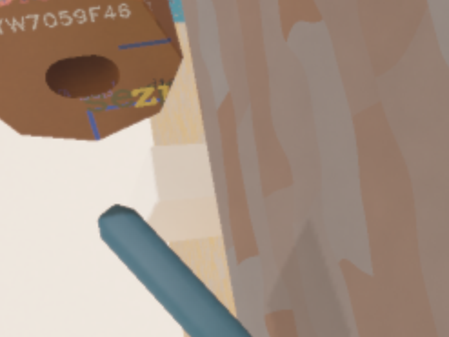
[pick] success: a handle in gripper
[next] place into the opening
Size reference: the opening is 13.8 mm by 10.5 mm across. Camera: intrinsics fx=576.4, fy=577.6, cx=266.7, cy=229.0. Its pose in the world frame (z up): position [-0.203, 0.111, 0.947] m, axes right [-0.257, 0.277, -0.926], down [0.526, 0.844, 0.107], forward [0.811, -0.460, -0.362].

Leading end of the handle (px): (108, 212)
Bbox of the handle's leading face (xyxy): [97, 203, 118, 222]
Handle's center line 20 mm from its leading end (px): (160, 269)
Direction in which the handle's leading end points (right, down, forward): [-0.69, -0.71, 0.14]
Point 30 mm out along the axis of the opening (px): (102, 206)
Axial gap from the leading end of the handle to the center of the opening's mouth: 2.7 mm
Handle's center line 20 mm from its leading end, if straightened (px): (118, 282)
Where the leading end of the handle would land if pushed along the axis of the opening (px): (106, 204)
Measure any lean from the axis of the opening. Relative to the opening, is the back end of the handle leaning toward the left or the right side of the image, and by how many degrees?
Toward the right side, 31 degrees
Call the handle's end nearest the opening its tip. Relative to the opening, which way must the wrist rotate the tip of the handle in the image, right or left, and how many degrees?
Right, 31 degrees
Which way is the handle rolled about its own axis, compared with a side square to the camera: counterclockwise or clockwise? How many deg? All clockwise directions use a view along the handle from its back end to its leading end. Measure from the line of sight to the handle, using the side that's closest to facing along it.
6° clockwise
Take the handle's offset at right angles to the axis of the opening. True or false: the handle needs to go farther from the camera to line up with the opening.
False
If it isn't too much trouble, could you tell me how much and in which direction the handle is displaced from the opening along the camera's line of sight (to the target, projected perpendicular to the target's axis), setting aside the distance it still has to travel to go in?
44.3 mm away from the camera
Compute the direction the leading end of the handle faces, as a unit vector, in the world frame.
[-0.08, -0.86, 0.51]
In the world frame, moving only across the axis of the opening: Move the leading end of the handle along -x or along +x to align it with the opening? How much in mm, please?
44.0 mm -x
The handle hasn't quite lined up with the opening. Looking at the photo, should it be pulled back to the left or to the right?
It should be pulled back to the left.
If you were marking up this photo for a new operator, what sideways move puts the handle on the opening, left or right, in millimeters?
Left, 0.9 mm
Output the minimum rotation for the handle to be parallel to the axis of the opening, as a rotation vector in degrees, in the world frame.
[32, 0, 5]
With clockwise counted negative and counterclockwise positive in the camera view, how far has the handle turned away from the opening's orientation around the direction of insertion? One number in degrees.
+4°
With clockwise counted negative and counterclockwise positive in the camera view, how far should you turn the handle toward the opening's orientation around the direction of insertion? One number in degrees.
-4°
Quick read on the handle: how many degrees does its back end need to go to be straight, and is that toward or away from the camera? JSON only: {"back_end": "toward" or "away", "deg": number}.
{"back_end": "toward", "deg": 9}
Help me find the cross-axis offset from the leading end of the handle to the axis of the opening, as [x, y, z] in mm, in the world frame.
[-44.0, -0.1, 5.7]
